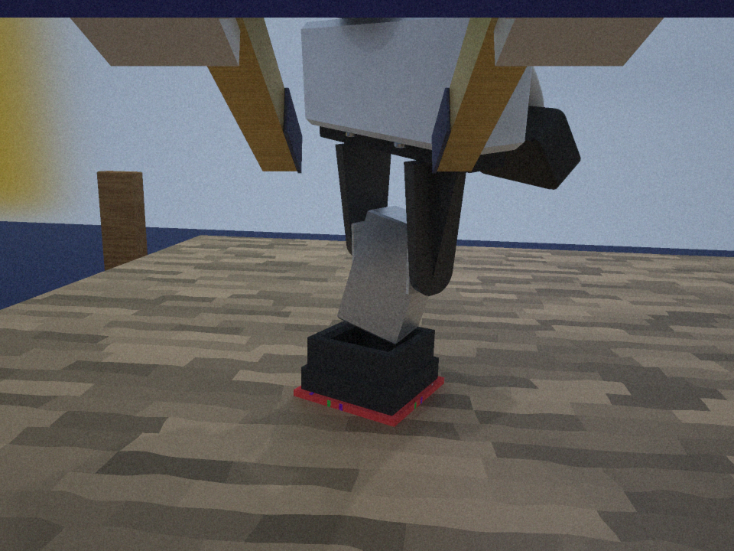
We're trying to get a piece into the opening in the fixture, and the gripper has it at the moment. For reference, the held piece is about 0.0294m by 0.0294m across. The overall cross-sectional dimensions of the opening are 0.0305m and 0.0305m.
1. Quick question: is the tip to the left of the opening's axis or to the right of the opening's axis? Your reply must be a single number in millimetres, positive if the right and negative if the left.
2.3

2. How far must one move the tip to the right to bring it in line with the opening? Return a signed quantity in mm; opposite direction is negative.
-2.3

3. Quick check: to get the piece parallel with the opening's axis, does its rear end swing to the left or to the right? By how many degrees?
Left, 15 degrees

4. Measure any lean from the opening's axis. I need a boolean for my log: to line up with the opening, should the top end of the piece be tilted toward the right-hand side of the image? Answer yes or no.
no

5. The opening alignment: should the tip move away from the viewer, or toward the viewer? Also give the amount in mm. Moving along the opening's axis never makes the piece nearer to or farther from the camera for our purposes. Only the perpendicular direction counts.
Toward, 1.0 mm

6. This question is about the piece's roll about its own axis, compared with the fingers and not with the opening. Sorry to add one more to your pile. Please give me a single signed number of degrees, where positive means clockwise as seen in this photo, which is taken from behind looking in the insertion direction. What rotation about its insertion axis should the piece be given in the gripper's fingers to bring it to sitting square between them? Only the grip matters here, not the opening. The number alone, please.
31

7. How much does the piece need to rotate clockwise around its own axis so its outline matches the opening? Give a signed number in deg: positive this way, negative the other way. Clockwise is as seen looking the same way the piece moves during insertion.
6

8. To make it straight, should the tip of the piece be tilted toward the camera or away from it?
The tip should be tilted 6° toward the camera.

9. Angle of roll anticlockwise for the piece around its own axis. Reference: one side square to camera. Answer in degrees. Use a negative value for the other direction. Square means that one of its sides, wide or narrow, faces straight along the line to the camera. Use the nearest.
-17

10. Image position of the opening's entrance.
(373, 333)

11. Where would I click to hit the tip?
(378, 323)

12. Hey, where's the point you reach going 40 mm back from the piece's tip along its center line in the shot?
(404, 242)

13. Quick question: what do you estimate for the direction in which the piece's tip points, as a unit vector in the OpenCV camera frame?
[-0.28, 0.91, 0.31]

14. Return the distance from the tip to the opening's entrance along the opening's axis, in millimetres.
4.6 mm

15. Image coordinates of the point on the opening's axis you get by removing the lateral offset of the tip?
(373, 323)

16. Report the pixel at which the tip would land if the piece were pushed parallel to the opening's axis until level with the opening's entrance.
(378, 332)

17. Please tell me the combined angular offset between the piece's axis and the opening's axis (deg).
16 degrees
